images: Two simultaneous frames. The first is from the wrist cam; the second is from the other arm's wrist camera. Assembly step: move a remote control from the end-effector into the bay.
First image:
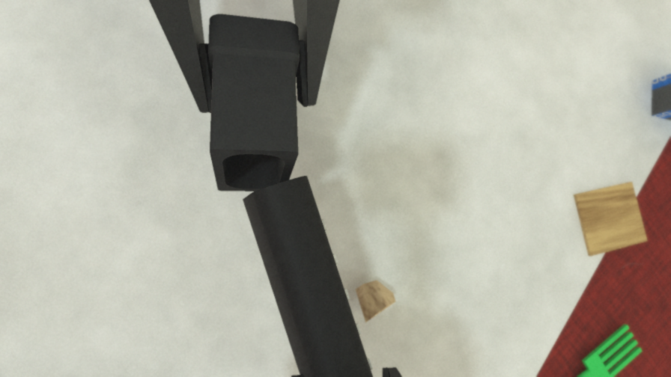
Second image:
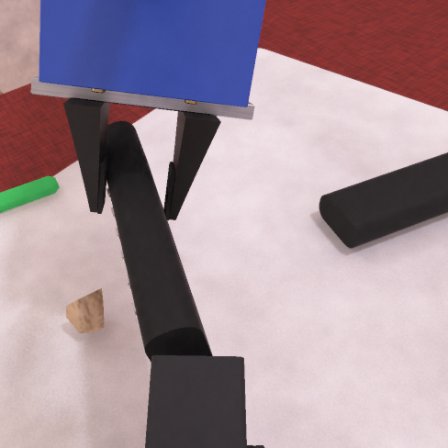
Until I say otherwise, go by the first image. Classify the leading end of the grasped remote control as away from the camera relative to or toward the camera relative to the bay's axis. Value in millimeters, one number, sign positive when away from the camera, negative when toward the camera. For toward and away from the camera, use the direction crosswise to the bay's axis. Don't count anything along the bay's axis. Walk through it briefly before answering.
The first image: tip at x=272, y=188, bay at x=253, y=173
The second image: tip at x=181, y=357, bay at x=201, y=374
Let g be the gap along the axis, d the offset away from the first image's camera, and s the offset to the right in the first image
s ≈ 6.5 mm
In the first image it looks 4.9 mm out along the axis: 0.94 g + 0.33 d - 0.01 s = 4.9
In the second image it looks 4.9 mm out along the axis: 0.97 g - 0.23 d = 4.9
Solving: g = 5.1 mm, d = 0.4 mm
Answer: +0.4

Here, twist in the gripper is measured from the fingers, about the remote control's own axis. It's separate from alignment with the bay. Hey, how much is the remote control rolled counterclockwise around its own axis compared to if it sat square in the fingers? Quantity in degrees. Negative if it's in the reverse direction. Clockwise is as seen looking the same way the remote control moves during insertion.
-22

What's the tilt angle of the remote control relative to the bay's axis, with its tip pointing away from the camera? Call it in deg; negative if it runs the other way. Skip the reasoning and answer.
-13

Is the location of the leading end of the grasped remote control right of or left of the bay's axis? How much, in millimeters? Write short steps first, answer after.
Tip at x=272, y=188, bay at x=253, y=173
Gap along the axis ≈ 5.1 mm
Pushed straight in, it lands at x=272, y=174
Its miss has a component of 19.1 px right
Scale that way ≈ 2.93 px/mm
Offset = 19.1 / 2.93 = 6.5 mm
Answer: Right, 6.5 mm

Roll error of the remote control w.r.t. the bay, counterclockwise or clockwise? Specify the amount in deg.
Clockwise, 6°

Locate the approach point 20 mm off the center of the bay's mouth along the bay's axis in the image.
x=253, y=231

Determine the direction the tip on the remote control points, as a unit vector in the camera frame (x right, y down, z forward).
[-0.31, -0.95, 0.01]

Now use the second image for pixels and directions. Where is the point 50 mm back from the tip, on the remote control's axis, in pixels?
x=150, y=245

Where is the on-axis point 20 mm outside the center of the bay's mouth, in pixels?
x=202, y=313

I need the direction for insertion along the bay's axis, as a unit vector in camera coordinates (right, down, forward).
[-0.04, 0.85, -0.53]

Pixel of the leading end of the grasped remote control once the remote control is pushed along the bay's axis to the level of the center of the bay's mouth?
x=181, y=374
